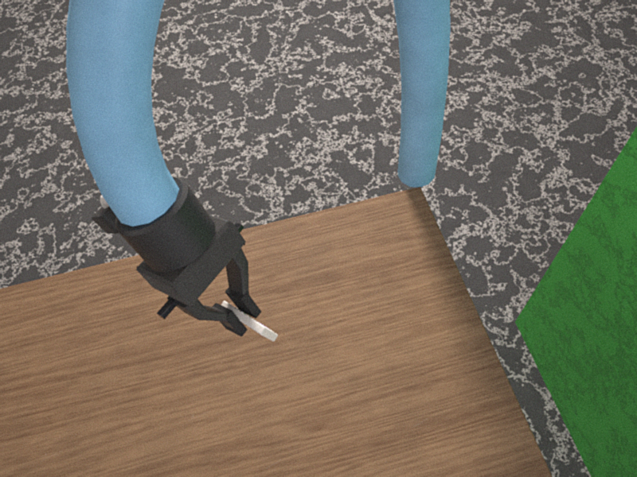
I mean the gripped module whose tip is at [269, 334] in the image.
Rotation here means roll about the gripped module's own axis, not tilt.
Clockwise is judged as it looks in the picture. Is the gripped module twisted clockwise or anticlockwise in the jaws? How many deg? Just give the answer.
anticlockwise, 15°
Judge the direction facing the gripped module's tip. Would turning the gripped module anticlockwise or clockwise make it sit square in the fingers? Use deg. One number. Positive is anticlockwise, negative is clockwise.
-15
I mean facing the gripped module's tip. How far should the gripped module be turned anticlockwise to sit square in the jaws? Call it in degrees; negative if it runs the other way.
-15
